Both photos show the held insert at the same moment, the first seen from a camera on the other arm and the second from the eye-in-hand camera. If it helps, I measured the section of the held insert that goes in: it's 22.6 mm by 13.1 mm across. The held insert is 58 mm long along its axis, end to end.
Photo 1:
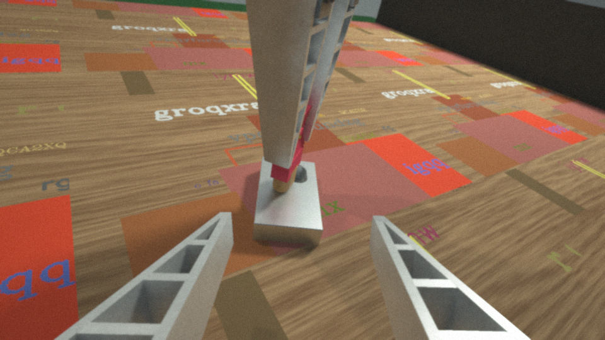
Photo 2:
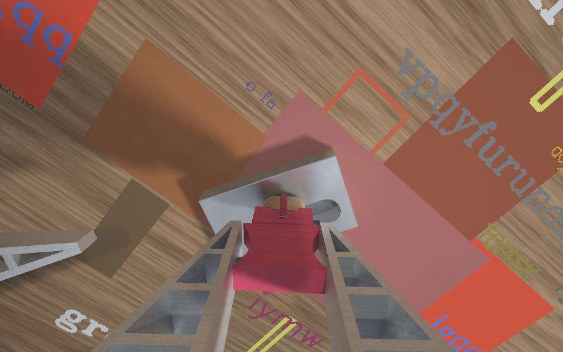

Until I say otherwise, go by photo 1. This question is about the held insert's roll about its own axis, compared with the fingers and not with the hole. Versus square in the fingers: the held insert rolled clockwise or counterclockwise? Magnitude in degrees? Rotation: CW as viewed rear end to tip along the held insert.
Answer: 0°
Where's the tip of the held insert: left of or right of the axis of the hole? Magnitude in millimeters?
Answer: 9.3 mm left
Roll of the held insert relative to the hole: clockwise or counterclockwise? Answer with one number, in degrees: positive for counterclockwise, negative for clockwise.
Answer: -21
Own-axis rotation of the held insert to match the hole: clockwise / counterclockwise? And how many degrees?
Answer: 21° counterclockwise
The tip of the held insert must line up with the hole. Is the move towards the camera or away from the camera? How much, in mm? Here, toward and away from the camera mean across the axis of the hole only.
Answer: 17.1 mm away
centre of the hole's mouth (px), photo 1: [297, 173]
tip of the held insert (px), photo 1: [283, 183]
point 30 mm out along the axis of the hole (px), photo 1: [304, 140]
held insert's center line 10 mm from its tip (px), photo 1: [285, 172]
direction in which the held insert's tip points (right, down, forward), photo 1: [-0.17, 0.79, 0.59]
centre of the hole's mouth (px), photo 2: [318, 214]
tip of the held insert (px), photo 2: [284, 206]
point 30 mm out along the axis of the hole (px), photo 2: [324, 245]
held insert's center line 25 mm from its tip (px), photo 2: [282, 231]
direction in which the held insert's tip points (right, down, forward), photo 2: [0.04, -0.38, 0.93]
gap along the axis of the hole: 0.9 mm
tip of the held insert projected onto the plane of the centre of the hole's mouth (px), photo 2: [284, 205]
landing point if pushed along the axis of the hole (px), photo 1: [283, 184]
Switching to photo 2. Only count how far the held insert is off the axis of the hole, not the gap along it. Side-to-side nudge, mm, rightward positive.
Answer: 18.0 mm
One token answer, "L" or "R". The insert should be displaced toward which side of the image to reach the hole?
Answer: R
